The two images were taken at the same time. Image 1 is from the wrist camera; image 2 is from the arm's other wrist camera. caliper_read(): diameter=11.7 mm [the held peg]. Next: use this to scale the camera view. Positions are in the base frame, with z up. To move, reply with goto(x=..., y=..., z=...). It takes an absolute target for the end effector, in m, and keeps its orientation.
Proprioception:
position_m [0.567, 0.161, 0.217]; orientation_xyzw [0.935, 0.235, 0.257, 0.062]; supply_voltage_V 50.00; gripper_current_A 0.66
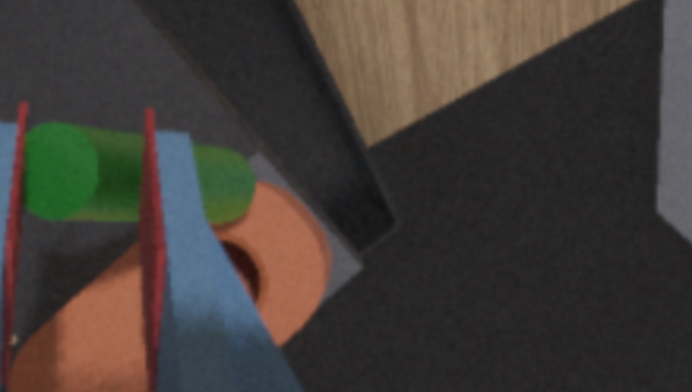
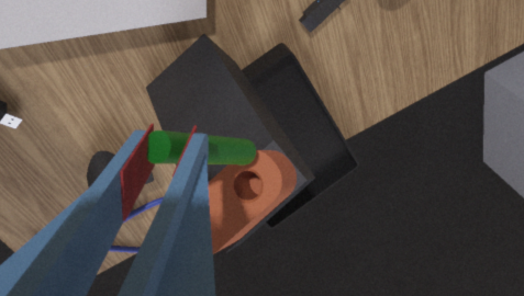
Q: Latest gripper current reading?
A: 0.66 A
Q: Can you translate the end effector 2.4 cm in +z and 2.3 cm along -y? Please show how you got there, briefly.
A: Now at [0.567, 0.161, 0.217]
Move by [0.000, -0.023, 0.024]
x: 0.567 + 0.000 = 0.567
y: 0.161 - 0.023 = 0.138
z: 0.217 + 0.024 = 0.241
Answer: goto(x=0.567, y=0.138, z=0.241)
